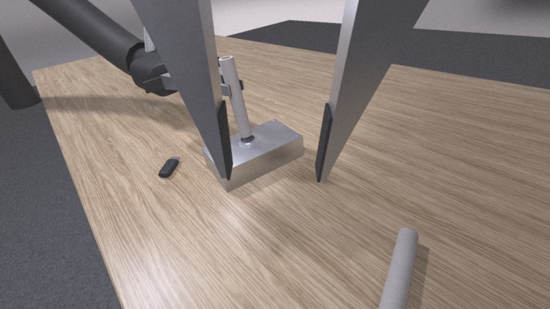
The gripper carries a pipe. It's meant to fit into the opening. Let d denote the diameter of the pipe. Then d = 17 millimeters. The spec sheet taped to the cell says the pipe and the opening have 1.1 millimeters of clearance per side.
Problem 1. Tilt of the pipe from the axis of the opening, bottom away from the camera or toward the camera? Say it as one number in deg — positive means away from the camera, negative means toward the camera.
-3
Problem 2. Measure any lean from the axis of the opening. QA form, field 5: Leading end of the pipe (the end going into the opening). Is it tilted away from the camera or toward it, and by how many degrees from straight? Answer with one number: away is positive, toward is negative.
-3°
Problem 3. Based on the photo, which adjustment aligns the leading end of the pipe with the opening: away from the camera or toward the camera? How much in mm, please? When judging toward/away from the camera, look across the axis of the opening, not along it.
Unclear from this view: somewhere between 12.0 mm toward and 1.0 mm toward. I'd look again from closer, or from another side.
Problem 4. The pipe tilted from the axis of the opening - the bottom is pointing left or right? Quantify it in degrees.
right, 4 degrees
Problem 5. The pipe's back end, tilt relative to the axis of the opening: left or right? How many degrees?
left, 4 degrees
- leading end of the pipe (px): (245, 134)
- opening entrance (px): (247, 138)
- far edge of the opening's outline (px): (247, 134)
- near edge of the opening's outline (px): (248, 142)
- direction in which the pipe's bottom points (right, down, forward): [0.16, 0.82, 0.56]
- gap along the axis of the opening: 4.7 mm
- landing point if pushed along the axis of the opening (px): (246, 137)
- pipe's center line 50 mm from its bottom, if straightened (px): (239, 99)
